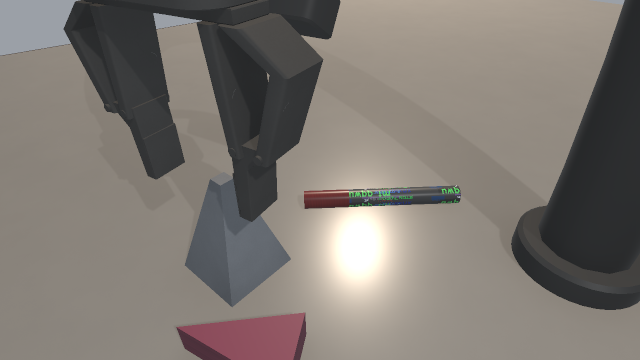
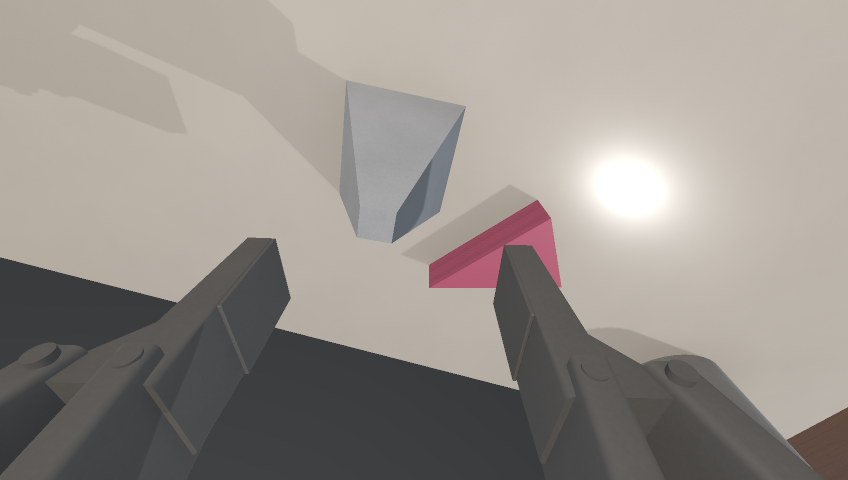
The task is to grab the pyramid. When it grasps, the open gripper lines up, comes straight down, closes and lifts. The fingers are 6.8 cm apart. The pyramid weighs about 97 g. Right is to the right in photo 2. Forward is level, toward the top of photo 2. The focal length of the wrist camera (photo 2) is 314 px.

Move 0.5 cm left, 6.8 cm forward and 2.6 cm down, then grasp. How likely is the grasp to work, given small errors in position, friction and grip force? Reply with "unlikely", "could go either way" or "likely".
unlikely

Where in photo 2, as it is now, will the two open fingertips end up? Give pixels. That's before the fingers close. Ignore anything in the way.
[247, 14] and [493, 21]

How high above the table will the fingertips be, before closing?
5.8 cm

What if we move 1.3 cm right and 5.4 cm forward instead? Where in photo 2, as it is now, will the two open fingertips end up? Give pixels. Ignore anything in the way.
[285, 79] and [582, 87]

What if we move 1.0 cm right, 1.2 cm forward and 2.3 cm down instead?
[329, 204] and [518, 209]
